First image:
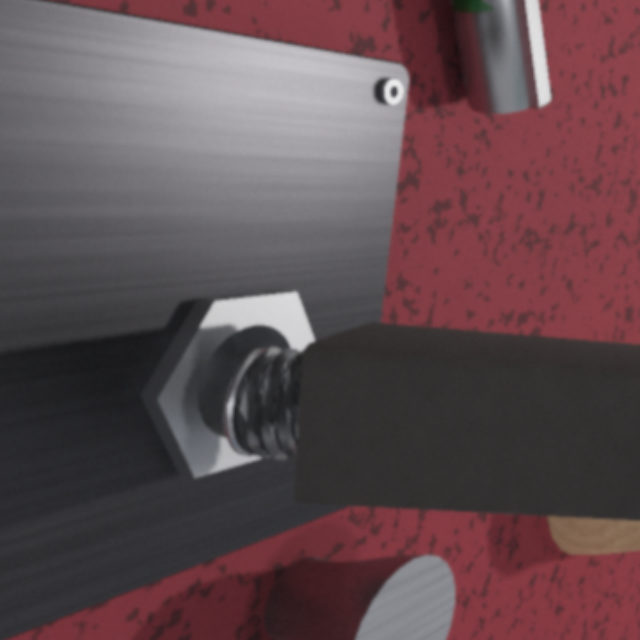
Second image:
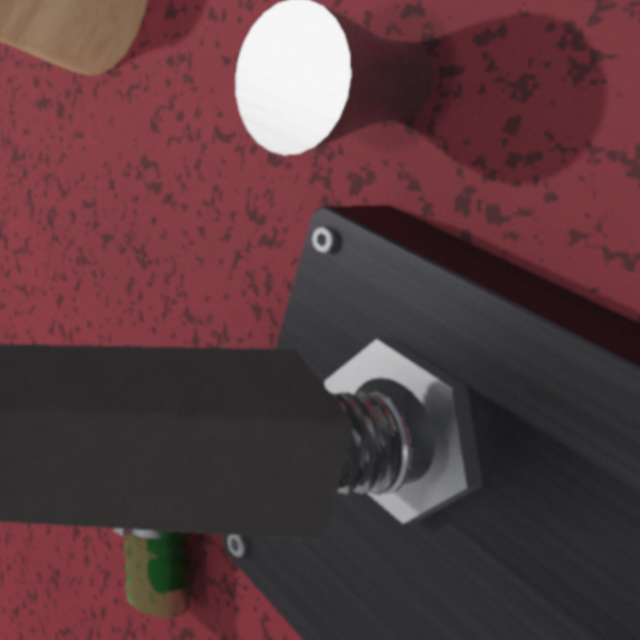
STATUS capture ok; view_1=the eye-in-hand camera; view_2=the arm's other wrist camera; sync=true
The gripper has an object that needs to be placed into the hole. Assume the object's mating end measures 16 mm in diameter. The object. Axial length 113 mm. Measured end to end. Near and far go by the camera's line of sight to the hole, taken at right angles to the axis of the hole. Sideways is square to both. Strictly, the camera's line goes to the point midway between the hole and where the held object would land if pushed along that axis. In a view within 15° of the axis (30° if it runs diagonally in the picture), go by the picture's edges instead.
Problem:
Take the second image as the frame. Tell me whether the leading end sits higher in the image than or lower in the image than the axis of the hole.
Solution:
lower

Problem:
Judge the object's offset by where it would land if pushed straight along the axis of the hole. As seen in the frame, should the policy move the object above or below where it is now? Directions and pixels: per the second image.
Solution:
Above

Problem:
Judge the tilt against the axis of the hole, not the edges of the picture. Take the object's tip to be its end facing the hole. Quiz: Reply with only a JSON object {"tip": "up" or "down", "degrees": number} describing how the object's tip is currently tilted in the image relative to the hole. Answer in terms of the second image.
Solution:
{"tip": "down", "degrees": 9}

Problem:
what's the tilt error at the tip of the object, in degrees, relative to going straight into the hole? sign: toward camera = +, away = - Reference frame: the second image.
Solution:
+16°

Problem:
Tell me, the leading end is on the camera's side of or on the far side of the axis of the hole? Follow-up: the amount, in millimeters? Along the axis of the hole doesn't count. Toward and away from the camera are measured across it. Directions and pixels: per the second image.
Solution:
3.9 mm to the camera's side

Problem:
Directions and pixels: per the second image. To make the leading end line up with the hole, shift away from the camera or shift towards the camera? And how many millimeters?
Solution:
3.9 mm away
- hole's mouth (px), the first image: (248, 380)
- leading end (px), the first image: (253, 400)
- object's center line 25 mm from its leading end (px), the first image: (421, 412)
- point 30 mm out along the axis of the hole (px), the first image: (406, 419)
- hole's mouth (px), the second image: (389, 430)
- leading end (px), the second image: (384, 443)
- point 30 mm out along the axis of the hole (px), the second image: (242, 449)
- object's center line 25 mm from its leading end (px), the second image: (230, 437)
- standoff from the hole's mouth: 5.9 mm
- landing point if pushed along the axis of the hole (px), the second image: (411, 439)
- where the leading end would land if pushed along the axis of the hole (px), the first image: (223, 393)

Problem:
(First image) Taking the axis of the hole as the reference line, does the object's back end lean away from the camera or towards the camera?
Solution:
away

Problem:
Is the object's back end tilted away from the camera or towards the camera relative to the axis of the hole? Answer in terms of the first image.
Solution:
away

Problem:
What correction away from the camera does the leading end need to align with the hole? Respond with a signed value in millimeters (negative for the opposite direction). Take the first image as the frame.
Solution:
3.5
